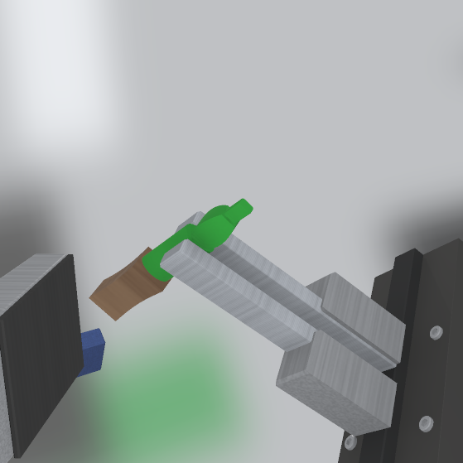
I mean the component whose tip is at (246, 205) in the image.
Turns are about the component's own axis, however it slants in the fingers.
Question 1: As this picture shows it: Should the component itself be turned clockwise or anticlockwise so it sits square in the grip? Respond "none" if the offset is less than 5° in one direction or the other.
Anticlockwise
